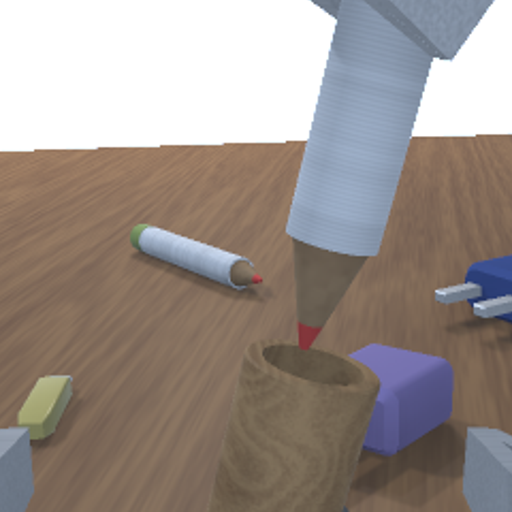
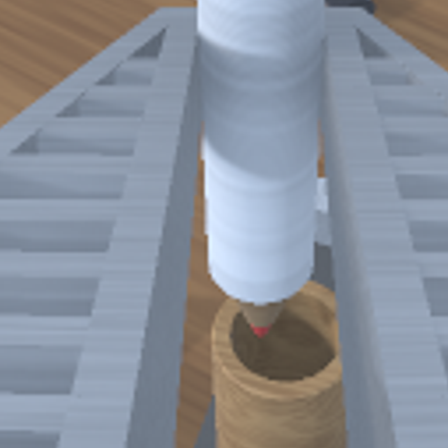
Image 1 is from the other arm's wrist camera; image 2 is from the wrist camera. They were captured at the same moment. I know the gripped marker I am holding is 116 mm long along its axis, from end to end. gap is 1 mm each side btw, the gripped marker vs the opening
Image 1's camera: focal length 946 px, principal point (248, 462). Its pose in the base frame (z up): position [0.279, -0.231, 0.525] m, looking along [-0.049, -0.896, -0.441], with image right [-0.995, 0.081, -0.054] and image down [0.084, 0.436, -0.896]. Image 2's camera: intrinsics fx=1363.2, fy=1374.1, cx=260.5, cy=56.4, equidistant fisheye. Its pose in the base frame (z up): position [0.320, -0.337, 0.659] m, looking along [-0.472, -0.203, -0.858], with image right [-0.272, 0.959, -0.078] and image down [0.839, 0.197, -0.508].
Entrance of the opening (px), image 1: (313, 364)
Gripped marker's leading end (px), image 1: (303, 348)
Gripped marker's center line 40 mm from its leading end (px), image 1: (376, 73)
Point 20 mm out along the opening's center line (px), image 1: (348, 233)
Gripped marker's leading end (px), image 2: (261, 332)
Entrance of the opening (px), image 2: (285, 334)
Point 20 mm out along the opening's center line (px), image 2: (287, 248)
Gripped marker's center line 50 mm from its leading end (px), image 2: (261, 81)
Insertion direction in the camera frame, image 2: [0.00, 0.72, 0.70]
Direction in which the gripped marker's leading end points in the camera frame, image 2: [0.00, 0.72, 0.70]
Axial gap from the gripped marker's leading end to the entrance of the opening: 1.1 mm
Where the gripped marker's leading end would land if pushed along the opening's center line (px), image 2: (261, 337)
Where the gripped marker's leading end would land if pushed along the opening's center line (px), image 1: (301, 355)
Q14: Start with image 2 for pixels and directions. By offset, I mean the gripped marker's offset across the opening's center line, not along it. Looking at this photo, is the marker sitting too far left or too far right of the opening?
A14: It's sitting too far left.
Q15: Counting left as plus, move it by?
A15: -3.5 mm
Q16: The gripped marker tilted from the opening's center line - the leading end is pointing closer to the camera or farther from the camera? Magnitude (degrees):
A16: 0.0 degrees
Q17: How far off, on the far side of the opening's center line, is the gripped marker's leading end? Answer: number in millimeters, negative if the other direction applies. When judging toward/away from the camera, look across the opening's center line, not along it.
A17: -0.4
